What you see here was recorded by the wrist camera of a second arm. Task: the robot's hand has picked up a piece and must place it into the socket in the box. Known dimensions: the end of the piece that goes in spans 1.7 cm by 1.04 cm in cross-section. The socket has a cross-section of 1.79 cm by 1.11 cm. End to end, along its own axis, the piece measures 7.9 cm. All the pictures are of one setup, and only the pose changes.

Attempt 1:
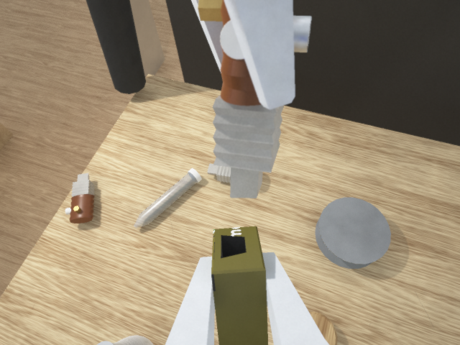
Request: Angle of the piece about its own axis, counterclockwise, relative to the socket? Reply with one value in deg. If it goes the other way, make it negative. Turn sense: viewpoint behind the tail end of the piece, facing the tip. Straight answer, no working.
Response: -16.5
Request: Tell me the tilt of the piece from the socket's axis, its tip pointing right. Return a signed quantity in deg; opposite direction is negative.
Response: -4.8
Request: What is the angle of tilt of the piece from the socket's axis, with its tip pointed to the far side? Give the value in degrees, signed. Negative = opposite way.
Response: 7.0
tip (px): [247, 189]
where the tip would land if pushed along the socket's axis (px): [250, 243]

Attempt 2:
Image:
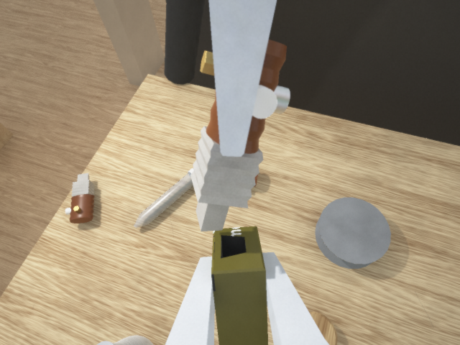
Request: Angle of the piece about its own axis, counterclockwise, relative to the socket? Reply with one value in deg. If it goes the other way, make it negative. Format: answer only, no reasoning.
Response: 11.9
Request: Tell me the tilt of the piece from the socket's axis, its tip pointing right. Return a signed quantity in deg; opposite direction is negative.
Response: -18.5
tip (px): [208, 222]
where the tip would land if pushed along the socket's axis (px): [210, 239]

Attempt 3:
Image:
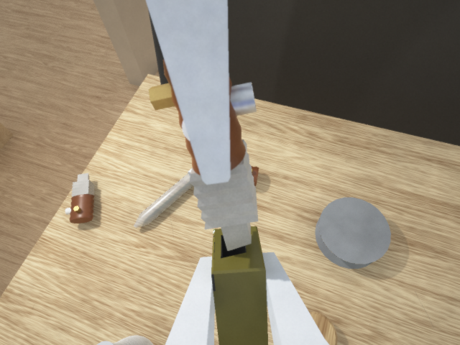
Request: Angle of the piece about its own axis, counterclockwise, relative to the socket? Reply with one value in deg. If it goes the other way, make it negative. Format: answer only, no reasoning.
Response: -4.1
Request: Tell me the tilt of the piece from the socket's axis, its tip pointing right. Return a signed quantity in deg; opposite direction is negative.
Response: 8.5
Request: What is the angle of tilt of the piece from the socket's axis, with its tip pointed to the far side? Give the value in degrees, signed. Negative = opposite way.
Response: 4.9
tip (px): [239, 237]
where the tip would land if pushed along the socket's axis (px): [240, 244]
